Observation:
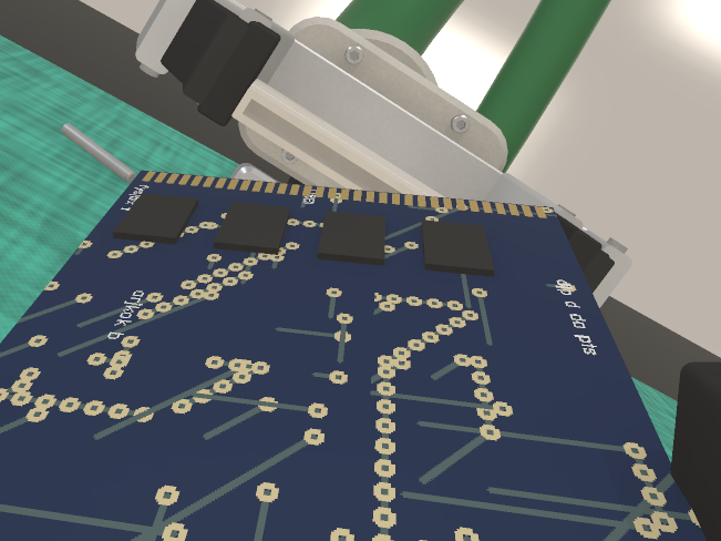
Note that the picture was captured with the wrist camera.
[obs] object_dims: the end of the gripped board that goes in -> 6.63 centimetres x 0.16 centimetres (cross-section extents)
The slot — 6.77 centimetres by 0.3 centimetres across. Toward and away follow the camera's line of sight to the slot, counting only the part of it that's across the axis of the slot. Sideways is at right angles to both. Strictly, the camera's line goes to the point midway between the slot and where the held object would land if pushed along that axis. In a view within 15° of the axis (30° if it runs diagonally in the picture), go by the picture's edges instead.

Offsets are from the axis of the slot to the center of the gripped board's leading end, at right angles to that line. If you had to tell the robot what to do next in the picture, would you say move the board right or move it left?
I'd say move it right.
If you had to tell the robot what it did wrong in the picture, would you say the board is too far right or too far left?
I'd say it's too far left.
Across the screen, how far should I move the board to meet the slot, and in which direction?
9.6 mm to the right
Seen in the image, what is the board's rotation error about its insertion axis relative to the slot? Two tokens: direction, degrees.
anticlockwise 30
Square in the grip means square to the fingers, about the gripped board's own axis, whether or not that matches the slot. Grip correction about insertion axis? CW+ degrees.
-2°
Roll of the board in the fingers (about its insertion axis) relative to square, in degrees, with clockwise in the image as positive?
2°
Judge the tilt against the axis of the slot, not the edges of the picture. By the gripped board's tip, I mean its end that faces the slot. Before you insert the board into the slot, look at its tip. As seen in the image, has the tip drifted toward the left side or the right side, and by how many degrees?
The right side, 13 degrees
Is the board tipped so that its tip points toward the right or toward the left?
Its tip points toward the right.
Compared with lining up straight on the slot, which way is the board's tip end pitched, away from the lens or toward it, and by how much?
Toward the lens, 8°
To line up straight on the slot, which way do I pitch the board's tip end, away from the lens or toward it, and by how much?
Away from the lens, 8°
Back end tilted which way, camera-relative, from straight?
Away from the camera.
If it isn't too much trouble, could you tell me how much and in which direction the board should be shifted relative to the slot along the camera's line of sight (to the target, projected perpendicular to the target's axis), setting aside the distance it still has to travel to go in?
10.3 mm away from the camera
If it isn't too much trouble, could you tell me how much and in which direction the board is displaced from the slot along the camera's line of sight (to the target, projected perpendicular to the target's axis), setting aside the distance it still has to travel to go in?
10.3 mm toward the camera
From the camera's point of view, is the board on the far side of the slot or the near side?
The near side
